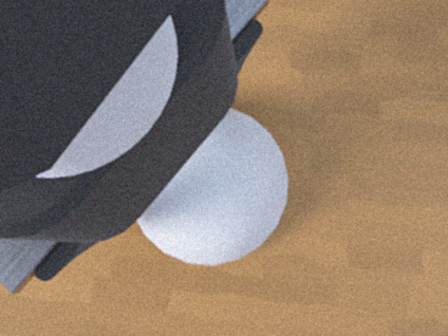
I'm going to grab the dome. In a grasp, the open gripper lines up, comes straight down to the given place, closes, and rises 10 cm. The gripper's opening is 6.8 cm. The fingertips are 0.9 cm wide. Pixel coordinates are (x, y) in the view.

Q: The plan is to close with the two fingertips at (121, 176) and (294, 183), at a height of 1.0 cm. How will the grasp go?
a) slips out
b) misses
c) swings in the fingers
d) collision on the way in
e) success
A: e
